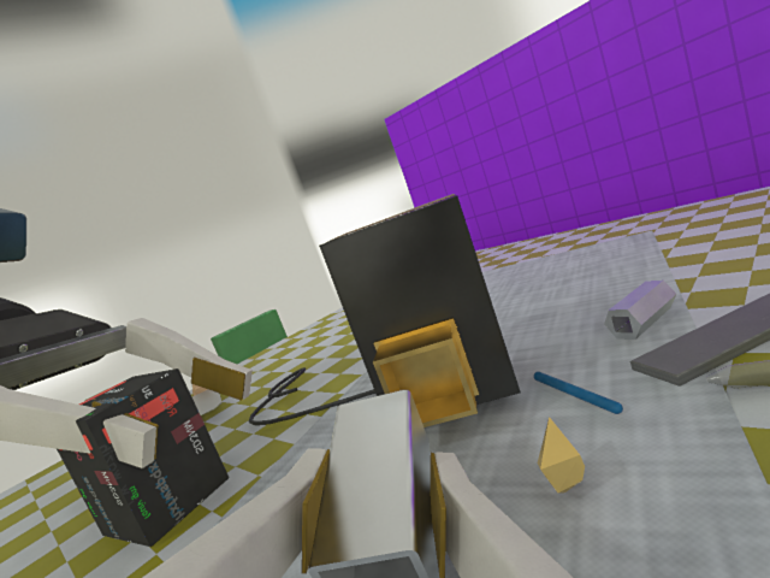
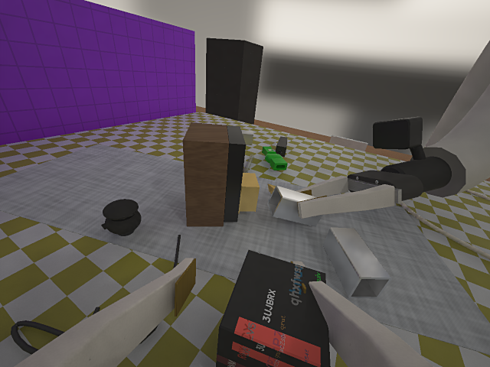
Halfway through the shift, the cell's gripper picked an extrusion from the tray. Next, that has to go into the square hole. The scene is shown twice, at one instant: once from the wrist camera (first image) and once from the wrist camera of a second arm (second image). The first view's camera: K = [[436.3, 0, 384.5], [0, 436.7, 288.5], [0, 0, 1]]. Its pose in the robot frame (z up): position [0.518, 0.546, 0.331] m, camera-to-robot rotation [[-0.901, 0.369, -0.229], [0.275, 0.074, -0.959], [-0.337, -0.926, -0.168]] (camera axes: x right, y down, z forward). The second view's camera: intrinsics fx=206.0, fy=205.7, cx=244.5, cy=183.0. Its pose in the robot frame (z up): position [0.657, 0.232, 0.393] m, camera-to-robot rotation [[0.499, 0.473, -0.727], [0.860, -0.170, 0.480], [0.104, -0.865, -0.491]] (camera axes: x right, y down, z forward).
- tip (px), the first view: (383, 425)
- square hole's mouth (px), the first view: (425, 387)
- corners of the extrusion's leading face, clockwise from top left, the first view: (335, 406), (409, 388), (430, 444), (360, 459)
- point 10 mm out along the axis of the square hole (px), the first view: (424, 398)
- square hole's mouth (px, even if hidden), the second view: (255, 191)
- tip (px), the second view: (274, 200)
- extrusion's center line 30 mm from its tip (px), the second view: (295, 206)
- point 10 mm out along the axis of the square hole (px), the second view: (262, 192)
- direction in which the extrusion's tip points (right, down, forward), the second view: [-0.93, -0.26, -0.26]
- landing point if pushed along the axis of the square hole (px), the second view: (257, 200)
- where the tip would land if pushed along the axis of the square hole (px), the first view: (389, 400)

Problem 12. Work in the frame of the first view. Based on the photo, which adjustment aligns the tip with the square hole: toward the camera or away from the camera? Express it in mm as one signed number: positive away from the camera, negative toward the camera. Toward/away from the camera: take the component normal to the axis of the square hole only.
-8.8

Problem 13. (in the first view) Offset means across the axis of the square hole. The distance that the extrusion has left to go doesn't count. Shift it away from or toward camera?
Toward

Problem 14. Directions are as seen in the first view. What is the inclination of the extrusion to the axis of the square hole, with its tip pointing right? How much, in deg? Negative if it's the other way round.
-7

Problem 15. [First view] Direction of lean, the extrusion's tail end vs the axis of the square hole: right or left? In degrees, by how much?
right, 7 degrees

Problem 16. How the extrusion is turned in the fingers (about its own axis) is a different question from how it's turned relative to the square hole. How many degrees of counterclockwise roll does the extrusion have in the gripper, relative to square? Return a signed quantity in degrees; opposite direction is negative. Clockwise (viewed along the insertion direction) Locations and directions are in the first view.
18

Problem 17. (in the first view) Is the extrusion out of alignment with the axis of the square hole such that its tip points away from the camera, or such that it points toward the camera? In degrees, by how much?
toward, 13 degrees

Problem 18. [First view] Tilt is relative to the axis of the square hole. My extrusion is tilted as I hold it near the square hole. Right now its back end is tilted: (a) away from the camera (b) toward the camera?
a

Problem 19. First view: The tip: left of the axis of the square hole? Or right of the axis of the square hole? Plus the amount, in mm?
left, 14.8 mm

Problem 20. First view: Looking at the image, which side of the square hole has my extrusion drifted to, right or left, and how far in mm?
Left, 14.8 mm

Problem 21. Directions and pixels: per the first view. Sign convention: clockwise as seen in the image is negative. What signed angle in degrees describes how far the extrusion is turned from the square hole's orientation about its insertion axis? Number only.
-3
